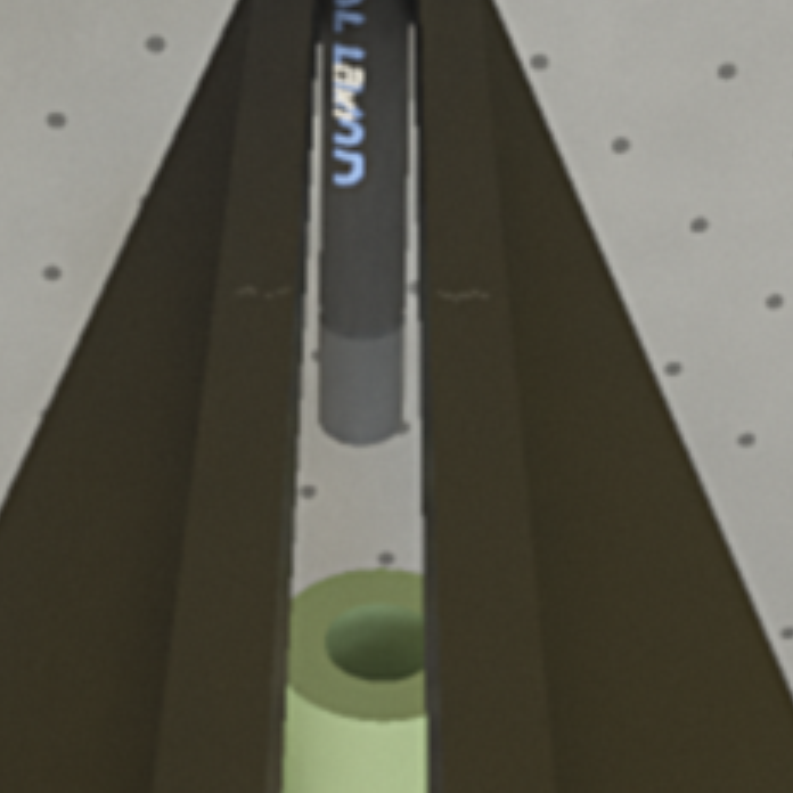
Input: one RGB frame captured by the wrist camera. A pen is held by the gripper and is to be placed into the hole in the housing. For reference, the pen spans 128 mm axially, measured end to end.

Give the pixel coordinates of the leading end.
(360, 428)
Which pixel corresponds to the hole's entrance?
(381, 642)
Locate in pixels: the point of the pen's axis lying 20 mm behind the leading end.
(363, 232)
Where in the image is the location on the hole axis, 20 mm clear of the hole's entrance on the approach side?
(385, 464)
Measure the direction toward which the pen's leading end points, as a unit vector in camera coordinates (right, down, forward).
[-0.01, 0.90, 0.43]
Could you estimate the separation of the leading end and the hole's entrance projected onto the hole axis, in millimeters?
23.8
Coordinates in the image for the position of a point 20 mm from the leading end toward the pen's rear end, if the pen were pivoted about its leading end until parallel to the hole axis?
(363, 233)
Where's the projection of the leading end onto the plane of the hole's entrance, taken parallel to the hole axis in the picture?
(357, 641)
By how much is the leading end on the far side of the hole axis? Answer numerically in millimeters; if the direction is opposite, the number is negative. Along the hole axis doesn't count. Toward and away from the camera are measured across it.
0.0
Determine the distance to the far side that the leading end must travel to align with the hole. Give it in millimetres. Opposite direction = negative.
0.0
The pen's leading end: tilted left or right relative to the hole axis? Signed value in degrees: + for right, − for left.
0
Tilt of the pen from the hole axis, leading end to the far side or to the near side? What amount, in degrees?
0 degrees
